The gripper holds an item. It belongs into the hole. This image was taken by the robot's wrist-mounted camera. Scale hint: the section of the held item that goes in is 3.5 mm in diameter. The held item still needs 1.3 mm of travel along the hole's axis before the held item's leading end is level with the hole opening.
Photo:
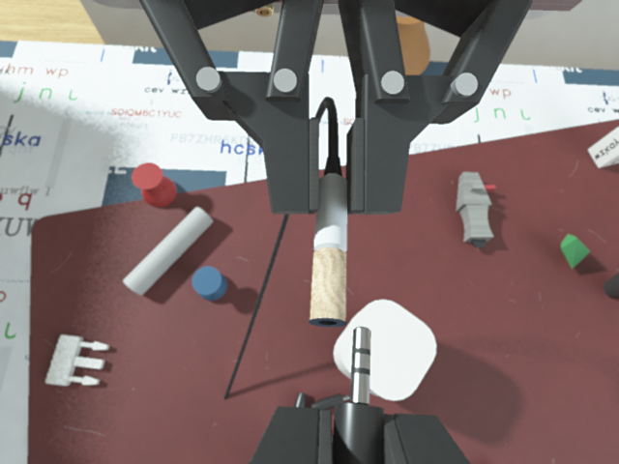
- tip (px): x=362, y=328
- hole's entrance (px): x=327, y=322
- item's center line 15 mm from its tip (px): x=359, y=412
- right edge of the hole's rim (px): x=337, y=322
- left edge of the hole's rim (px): x=318, y=322
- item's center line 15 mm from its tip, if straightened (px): x=362, y=412

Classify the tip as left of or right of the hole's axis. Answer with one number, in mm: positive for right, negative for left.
7

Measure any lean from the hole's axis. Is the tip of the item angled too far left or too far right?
Too far right

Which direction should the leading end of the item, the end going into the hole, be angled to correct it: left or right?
left

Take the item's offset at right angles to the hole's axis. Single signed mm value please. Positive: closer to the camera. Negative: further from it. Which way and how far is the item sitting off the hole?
2

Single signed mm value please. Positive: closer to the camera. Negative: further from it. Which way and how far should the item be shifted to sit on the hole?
-2

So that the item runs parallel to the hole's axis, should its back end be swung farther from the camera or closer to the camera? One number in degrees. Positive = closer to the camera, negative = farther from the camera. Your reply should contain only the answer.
-2.0
